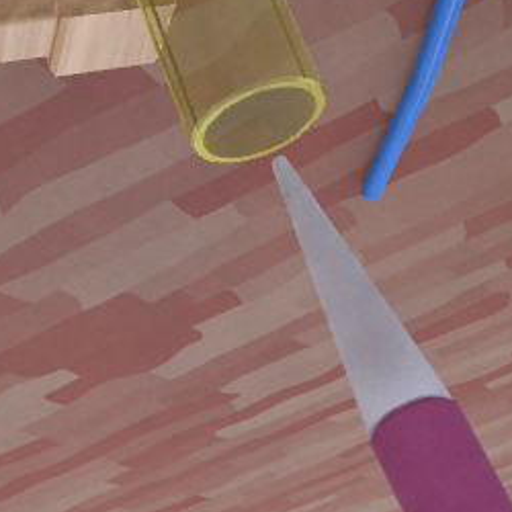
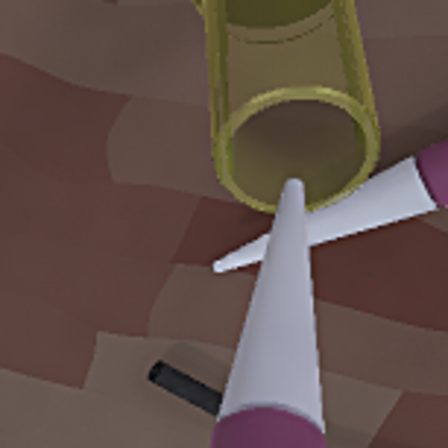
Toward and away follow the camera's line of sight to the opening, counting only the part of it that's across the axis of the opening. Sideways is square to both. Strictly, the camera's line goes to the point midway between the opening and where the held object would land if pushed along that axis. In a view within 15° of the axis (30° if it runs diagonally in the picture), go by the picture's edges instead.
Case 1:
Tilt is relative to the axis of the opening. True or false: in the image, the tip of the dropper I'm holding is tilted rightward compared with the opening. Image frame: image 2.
True
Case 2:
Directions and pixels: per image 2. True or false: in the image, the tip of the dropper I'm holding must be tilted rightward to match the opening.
False
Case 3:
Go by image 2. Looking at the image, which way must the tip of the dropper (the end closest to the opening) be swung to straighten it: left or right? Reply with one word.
left
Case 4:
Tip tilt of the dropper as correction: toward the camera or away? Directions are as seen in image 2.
As correction, the tip should be tilted 3° away from the camera.
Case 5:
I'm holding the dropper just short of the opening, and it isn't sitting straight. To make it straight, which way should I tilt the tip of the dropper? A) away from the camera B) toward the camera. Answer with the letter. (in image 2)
A
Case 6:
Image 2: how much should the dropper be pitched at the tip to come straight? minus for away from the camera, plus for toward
-3°
